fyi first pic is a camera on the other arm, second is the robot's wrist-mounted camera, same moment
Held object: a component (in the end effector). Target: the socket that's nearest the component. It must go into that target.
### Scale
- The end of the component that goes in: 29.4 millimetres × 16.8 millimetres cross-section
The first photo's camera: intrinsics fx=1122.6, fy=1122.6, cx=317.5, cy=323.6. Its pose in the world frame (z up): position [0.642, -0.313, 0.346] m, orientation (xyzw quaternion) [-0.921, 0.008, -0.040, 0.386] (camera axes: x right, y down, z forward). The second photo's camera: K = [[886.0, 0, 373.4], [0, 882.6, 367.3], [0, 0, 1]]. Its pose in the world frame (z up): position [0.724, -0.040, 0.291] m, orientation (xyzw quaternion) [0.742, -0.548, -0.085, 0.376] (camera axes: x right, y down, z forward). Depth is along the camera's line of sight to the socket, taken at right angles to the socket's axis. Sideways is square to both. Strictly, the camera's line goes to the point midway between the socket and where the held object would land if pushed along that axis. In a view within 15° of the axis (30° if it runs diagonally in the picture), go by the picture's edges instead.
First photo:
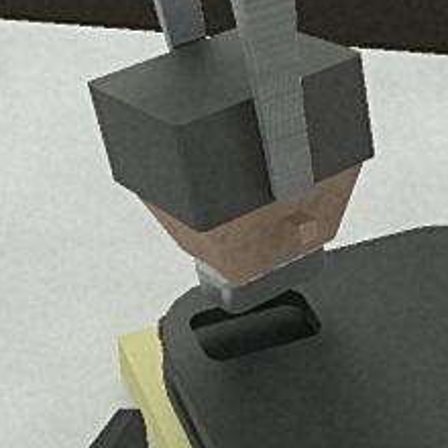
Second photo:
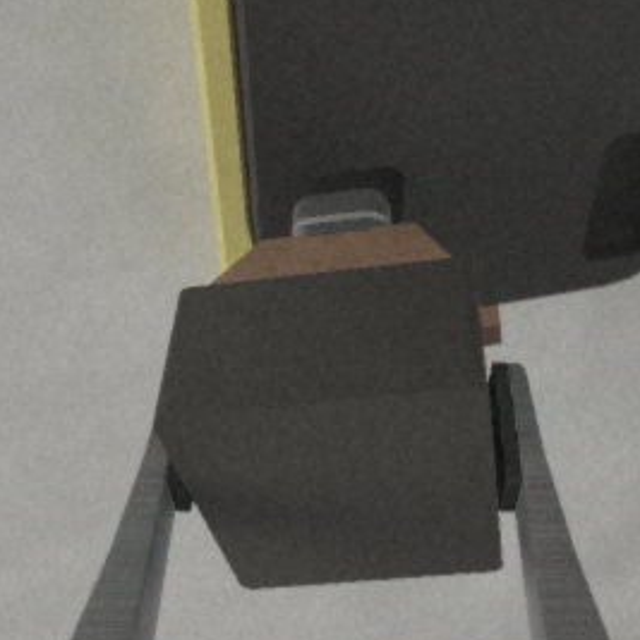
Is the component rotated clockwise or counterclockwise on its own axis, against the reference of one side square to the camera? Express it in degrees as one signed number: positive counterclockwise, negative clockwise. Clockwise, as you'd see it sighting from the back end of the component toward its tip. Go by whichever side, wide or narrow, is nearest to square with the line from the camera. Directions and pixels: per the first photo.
27.0
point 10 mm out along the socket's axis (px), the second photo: (372, 268)
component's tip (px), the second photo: (351, 252)
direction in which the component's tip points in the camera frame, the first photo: [0.15, 0.84, 0.53]
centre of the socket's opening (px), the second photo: (358, 238)
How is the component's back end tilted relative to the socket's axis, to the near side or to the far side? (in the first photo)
far side
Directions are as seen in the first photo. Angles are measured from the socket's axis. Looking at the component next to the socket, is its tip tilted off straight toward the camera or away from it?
Its tip is tilted off toward the camera.
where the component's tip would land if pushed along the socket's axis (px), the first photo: (264, 309)
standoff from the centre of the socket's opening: 9.5 mm
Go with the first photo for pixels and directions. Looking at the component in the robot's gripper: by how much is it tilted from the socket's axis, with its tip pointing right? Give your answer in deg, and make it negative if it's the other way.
12.4
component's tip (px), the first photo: (265, 281)
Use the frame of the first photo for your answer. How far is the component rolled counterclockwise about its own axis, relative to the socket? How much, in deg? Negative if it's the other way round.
10.7
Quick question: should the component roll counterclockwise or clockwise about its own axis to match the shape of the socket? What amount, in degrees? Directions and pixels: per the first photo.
clockwise, 10.7°
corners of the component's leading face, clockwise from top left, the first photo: (200, 293), (294, 249), (330, 269), (233, 316)
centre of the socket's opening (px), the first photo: (255, 324)
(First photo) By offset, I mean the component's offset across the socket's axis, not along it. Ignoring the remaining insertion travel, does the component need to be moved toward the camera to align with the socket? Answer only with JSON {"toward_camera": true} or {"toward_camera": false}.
{"toward_camera": true}
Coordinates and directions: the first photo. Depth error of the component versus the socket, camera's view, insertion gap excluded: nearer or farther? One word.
farther
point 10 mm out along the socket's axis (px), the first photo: (256, 294)
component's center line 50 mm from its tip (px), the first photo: (225, 87)
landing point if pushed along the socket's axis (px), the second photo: (338, 224)
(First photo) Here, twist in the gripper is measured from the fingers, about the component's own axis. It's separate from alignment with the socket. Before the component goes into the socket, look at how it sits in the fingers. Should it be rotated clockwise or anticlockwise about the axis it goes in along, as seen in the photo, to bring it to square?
It should be rotated clockwise.
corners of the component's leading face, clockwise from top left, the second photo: (293, 197), (384, 186), (404, 301), (323, 310)
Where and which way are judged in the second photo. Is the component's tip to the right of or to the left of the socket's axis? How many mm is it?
left, 2.2 mm
